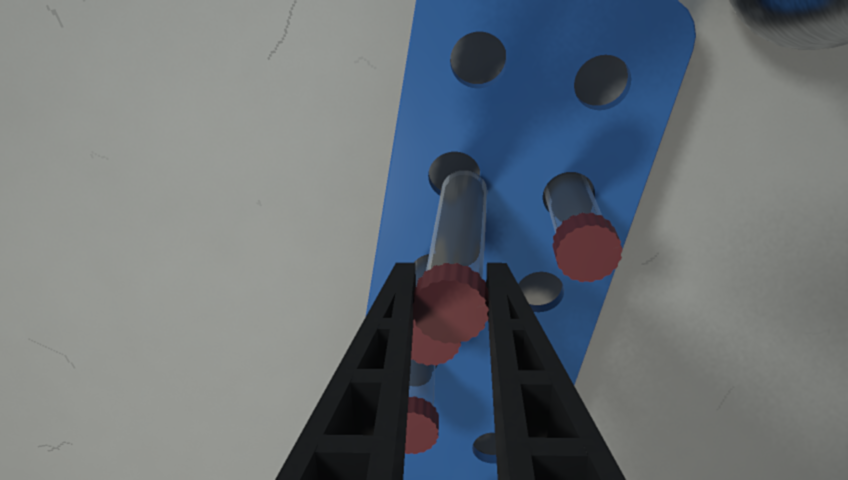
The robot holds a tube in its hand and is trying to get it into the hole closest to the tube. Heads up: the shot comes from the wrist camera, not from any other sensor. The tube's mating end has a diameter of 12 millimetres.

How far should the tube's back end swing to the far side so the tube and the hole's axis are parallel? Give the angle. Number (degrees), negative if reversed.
0
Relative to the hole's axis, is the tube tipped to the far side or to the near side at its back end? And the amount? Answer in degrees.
0 deg
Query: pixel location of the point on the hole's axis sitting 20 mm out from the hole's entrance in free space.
(454, 209)
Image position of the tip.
(464, 189)
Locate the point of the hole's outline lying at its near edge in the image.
(453, 151)
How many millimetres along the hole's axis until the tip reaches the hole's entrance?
2.2 mm
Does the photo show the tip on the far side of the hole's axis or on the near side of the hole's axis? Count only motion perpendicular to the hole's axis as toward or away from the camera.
Far side
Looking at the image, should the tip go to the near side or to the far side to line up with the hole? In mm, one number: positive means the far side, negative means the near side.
-3.0
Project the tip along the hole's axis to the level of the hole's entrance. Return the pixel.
(464, 186)
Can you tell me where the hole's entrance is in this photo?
(454, 176)
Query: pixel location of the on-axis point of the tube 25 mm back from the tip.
(459, 235)
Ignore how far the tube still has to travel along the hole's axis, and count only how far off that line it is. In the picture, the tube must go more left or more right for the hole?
More left
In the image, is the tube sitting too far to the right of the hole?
Yes
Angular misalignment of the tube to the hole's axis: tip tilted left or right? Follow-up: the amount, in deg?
4 deg right
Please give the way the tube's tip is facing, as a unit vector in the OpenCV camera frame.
[0.10, -0.48, 0.87]
